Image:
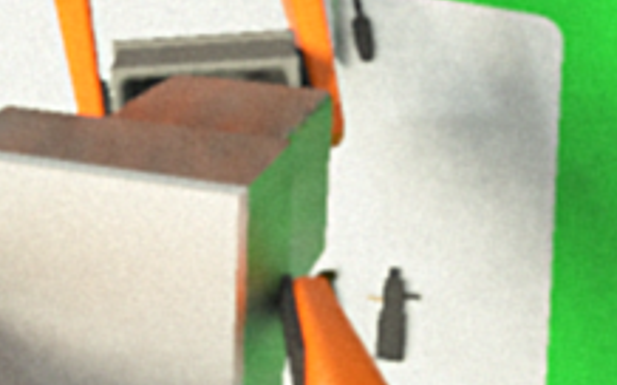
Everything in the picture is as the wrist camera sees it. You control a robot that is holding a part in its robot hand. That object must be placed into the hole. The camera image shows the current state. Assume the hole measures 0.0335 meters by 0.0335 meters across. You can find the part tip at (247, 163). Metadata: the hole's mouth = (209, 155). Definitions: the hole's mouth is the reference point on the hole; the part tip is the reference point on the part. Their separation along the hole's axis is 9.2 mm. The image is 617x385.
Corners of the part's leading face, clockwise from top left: (170, 73), (333, 91), (326, 255), (168, 229)
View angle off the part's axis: 25°
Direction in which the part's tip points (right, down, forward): [0.35, -0.18, 0.92]
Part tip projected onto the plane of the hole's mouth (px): (245, 151)
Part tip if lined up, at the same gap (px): (210, 167)

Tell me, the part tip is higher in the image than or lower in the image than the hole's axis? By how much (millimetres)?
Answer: Higher, 0.9 mm

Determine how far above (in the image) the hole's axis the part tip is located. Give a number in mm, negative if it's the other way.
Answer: 0.9

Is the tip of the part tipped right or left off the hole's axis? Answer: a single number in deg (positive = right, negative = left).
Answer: 20

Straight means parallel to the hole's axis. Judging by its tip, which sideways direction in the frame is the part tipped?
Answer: Right

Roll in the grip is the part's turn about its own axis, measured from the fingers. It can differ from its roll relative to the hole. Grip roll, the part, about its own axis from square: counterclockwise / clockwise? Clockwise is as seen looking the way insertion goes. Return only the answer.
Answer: Clockwise

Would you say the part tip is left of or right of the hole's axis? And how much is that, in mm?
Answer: Right, 7.3 mm

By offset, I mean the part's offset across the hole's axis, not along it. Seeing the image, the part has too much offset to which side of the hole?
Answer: The right

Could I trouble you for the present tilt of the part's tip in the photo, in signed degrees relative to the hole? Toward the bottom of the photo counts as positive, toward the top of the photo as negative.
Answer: -3°

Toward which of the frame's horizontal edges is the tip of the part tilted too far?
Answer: Toward the top edge

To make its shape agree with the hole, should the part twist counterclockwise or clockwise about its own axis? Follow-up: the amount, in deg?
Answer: Counterclockwise, 5°
